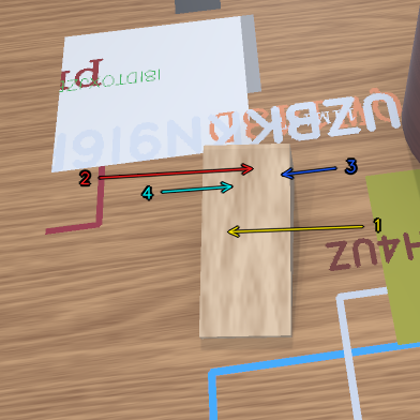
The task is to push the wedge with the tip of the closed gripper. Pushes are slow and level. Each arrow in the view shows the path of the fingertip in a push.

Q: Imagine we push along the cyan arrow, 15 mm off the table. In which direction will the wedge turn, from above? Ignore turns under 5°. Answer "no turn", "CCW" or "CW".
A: CW
